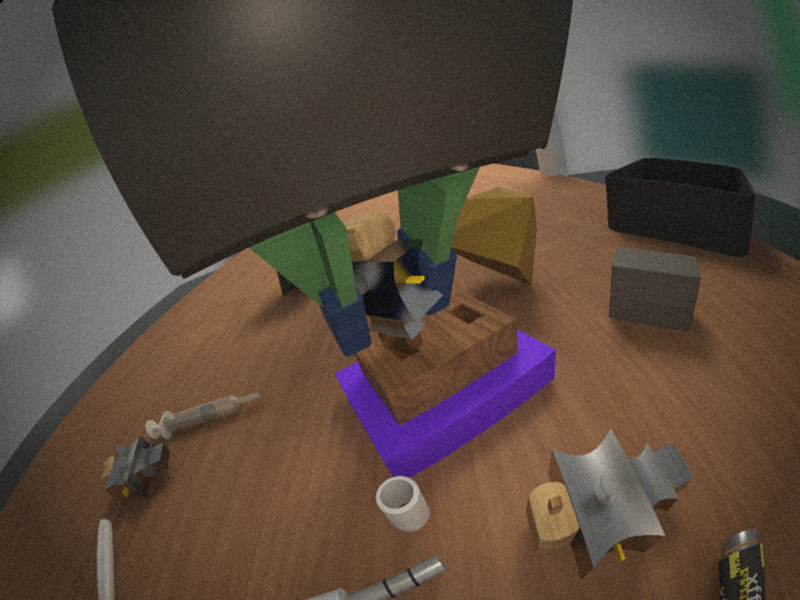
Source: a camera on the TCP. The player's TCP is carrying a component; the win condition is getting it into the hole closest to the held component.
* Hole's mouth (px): (401, 346)
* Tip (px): (403, 346)
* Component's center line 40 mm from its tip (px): (363, 247)
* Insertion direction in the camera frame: [0.26, 0.86, 0.44]
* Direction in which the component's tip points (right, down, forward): [0.32, 0.84, 0.45]
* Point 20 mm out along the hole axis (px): (386, 301)
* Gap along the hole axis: 1.8 mm
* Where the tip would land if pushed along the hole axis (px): (404, 349)
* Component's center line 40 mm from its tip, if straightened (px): (371, 244)

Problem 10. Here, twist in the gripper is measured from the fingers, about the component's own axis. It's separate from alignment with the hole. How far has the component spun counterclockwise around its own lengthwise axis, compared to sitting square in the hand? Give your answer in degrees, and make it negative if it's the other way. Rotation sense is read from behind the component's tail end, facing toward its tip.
24

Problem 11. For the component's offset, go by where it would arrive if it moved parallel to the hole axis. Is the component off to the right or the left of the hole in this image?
The right

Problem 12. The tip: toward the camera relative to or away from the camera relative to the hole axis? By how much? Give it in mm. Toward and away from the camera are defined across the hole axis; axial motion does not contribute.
Toward, 2.8 mm

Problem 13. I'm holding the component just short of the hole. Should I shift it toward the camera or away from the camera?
I should shift it away from the camera.

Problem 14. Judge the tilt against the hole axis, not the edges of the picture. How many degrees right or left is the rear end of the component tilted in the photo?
4° left.

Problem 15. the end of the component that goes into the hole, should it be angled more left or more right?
left

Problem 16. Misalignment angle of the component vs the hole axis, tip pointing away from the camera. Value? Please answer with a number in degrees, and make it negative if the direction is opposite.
0

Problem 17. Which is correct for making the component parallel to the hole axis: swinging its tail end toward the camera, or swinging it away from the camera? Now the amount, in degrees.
0 deg

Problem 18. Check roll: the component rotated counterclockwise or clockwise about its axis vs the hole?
Counterclockwise

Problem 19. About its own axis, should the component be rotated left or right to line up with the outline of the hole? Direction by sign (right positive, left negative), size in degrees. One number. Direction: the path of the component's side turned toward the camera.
-25
